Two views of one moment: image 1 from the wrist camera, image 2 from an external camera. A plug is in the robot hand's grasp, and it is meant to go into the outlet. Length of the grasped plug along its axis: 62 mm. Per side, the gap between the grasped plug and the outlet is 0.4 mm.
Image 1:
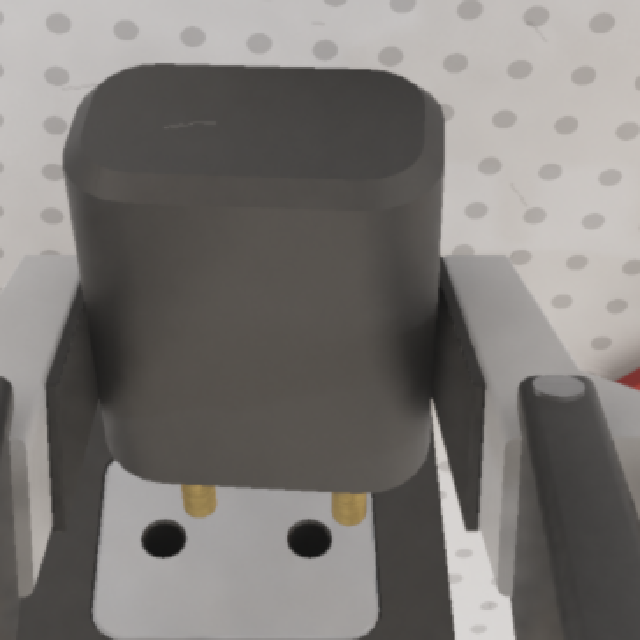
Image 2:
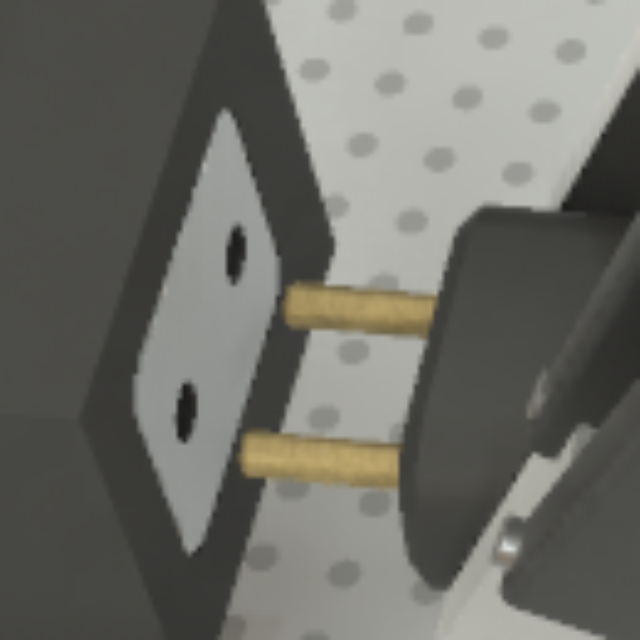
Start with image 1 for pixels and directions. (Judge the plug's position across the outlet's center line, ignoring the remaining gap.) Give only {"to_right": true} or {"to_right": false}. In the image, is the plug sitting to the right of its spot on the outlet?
{"to_right": true}

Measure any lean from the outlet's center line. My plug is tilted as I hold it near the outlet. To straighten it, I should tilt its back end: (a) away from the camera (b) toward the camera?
b

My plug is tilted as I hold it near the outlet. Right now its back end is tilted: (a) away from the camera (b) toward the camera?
a

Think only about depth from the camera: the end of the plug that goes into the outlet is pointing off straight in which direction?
Toward the camera

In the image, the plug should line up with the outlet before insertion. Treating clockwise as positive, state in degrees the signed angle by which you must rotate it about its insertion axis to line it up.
-5.4°

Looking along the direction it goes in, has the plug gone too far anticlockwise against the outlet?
No

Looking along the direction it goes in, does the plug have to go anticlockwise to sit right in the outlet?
Yes

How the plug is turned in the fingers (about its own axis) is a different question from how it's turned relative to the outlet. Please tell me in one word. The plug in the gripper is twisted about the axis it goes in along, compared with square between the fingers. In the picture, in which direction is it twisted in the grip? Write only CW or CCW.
CW

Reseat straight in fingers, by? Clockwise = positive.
-5.5°

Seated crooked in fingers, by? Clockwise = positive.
+5.5°

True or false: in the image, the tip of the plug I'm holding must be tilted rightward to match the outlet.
False

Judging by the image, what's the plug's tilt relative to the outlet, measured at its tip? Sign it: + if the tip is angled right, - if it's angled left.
2.0°
